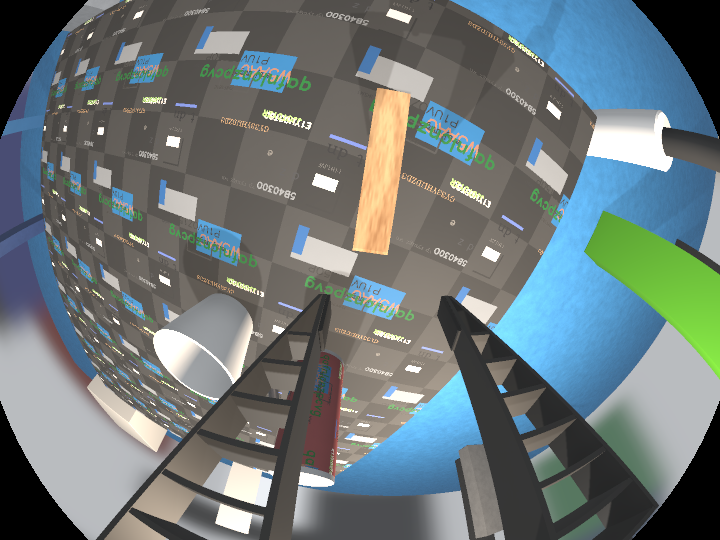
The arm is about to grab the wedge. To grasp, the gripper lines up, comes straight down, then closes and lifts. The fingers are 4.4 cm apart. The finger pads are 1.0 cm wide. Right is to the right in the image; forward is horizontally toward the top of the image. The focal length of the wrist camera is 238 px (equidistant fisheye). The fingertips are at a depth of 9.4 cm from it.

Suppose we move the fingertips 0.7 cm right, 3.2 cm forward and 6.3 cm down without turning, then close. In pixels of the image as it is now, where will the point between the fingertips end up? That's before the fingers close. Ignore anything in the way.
(391, 199)

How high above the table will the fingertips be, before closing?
3.9 cm

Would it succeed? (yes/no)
no

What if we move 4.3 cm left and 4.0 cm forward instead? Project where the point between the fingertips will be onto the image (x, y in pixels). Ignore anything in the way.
(267, 206)

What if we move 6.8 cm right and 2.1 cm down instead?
(506, 280)
